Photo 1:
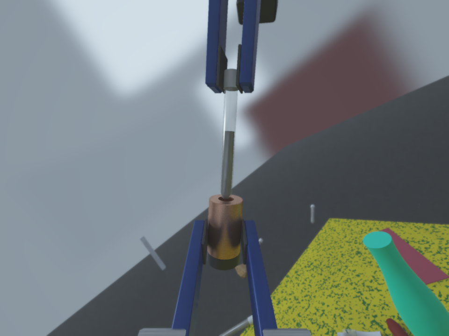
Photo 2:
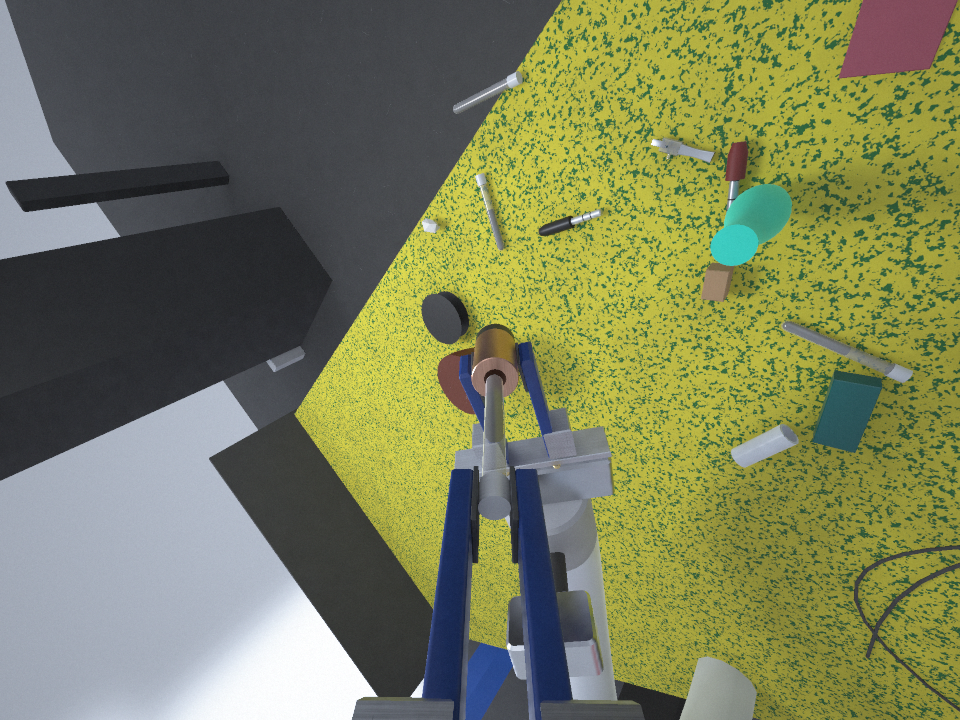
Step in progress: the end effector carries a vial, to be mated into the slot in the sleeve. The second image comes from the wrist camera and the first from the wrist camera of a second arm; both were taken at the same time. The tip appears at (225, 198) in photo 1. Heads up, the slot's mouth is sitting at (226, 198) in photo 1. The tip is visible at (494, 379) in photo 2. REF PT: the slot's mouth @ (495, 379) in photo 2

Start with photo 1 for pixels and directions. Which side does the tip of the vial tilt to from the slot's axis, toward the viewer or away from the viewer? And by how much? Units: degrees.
1° toward
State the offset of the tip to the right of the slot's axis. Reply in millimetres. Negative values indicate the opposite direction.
-0.3
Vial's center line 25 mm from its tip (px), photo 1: (227, 161)
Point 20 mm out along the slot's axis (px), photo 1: (227, 169)
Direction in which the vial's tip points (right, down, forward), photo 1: [-0.05, 0.99, 0.14]
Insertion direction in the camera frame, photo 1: [-0.04, 0.99, 0.15]
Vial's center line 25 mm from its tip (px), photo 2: (494, 407)
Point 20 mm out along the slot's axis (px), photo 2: (495, 401)
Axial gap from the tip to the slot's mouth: 0.2 mm
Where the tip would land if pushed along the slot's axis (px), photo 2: (494, 379)
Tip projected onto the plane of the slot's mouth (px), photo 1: (225, 198)
